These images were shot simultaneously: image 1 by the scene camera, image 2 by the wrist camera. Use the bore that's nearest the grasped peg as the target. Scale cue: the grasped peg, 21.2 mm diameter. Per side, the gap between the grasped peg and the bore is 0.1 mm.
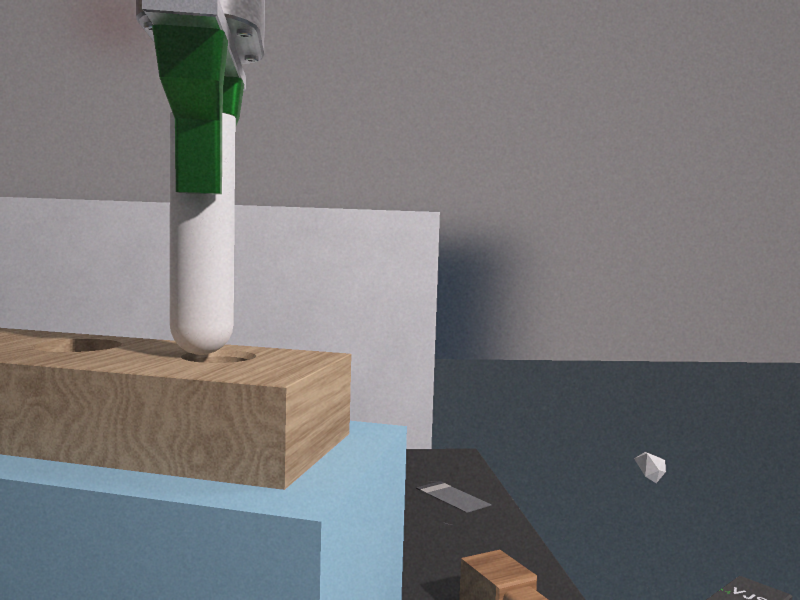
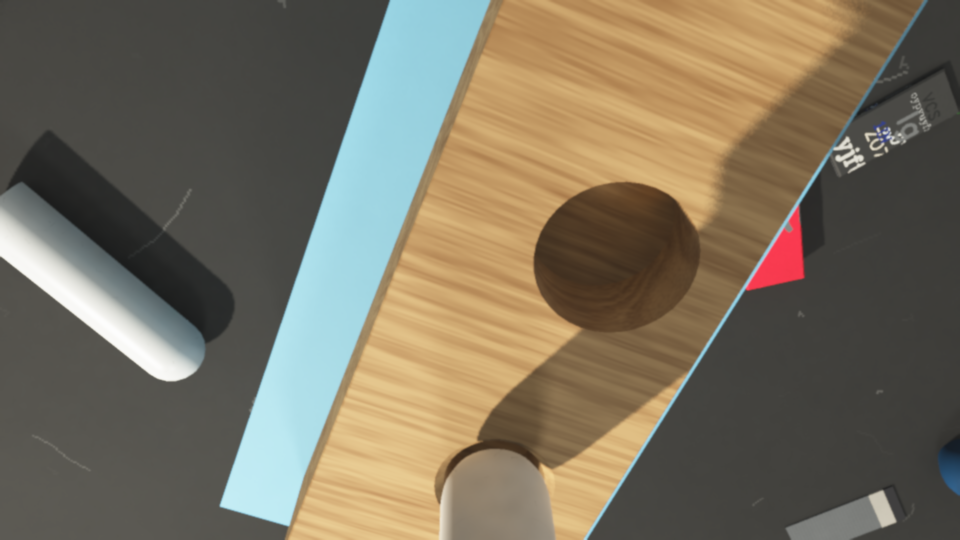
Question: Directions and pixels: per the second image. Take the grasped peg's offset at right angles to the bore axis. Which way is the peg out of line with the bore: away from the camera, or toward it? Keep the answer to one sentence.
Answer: It is out of line toward the camera.
